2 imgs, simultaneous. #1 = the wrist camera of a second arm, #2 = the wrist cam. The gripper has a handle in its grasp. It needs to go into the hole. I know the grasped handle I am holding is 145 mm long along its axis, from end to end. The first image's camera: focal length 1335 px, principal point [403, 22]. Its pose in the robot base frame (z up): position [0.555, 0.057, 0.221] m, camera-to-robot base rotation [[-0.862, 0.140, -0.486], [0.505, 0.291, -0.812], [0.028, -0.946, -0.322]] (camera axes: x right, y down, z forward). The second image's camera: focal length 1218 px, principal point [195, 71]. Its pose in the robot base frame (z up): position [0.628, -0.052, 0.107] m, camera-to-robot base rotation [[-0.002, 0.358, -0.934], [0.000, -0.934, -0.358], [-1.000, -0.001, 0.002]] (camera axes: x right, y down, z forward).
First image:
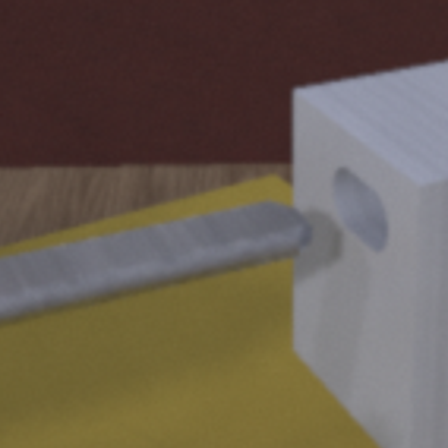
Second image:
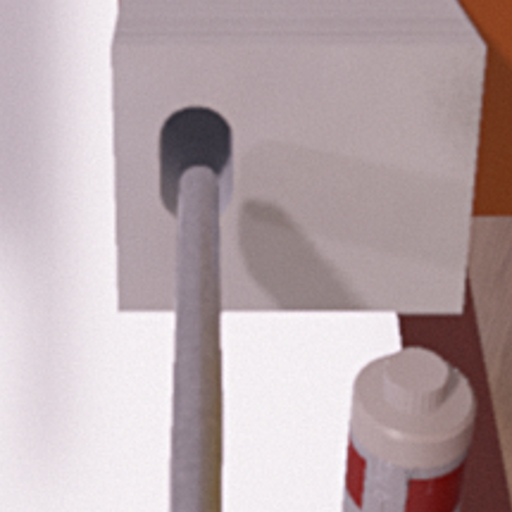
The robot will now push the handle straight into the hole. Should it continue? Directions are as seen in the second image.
Not yet. Twist the handle 3° counterclockwise, as seen from its back end. Then slide it straight in.
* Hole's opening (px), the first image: [359, 208]
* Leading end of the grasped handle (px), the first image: [302, 223]
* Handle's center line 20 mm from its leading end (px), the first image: [198, 247]
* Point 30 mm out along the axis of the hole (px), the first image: [208, 244]
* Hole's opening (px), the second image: [196, 165]
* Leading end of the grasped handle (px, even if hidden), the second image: [197, 198]
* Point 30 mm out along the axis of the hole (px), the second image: [195, 256]
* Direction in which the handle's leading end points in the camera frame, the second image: [0.00, -0.37, 0.93]
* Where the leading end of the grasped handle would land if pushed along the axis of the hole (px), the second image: [197, 165]
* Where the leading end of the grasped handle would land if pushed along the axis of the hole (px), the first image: [359, 210]
